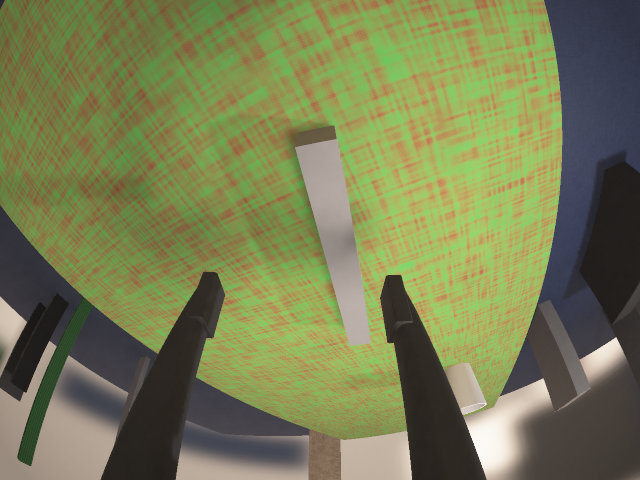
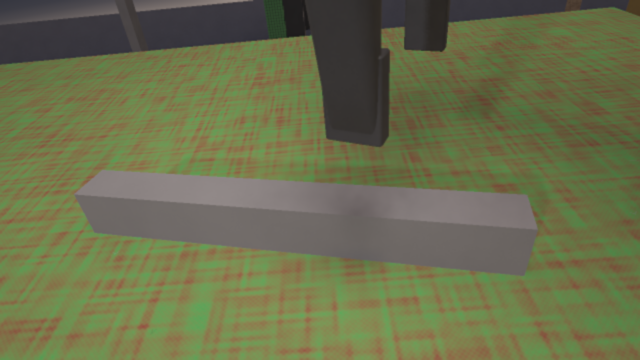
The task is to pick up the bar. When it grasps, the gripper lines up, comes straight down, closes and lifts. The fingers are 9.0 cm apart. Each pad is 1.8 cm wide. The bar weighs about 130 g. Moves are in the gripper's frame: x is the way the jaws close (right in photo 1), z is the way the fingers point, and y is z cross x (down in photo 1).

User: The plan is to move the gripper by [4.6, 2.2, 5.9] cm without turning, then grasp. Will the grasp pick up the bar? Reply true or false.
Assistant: true
